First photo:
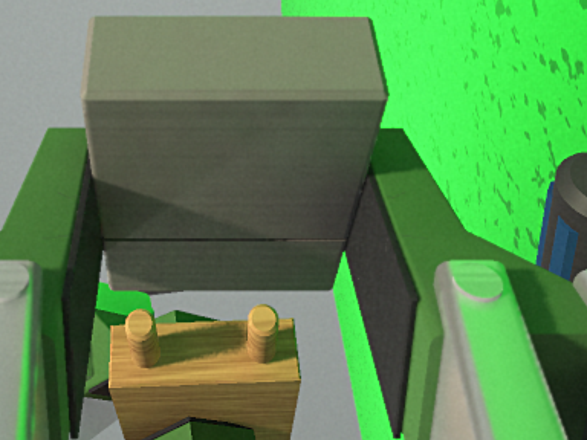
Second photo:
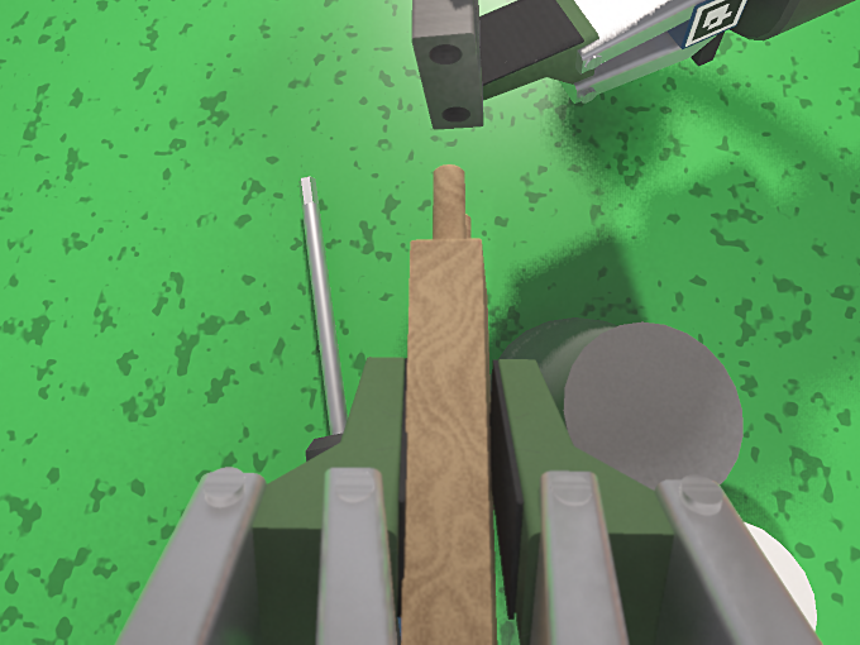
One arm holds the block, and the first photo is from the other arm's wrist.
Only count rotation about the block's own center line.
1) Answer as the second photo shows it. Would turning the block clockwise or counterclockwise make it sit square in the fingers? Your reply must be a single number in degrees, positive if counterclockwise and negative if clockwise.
-7.1
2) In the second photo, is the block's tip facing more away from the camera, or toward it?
Away
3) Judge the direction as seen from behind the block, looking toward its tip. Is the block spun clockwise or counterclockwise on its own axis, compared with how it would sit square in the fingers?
Counterclockwise
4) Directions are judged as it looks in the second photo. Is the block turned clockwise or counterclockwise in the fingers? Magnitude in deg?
7.1 degrees counterclockwise
